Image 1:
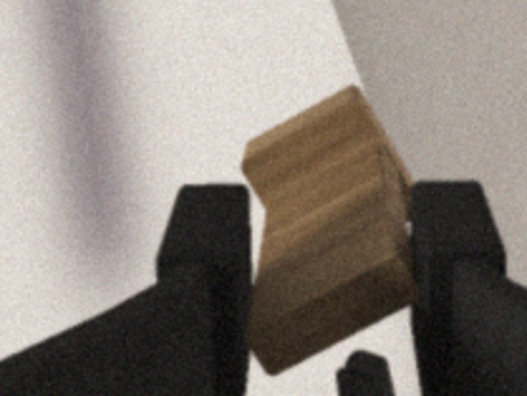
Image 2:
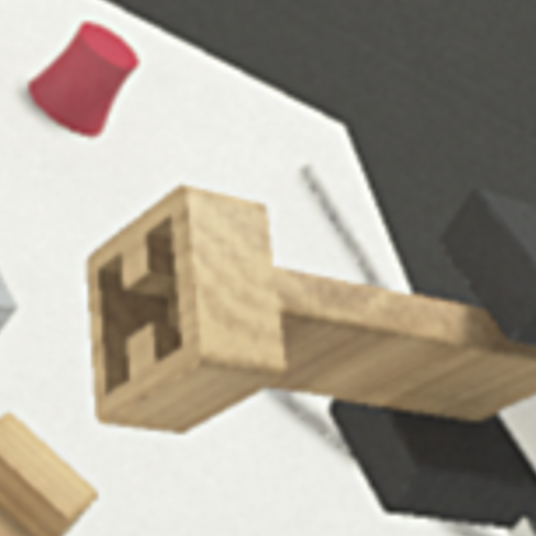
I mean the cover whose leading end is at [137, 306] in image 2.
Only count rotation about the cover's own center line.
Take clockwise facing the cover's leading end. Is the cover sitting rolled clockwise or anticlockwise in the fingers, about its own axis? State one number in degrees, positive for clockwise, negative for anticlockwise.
29

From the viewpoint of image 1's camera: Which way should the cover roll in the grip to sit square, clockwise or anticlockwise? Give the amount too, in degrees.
Clockwise, 29°

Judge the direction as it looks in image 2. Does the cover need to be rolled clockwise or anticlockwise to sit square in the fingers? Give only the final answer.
Anticlockwise

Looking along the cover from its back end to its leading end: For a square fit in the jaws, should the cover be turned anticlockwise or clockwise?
Clockwise

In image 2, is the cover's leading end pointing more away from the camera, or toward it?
Toward
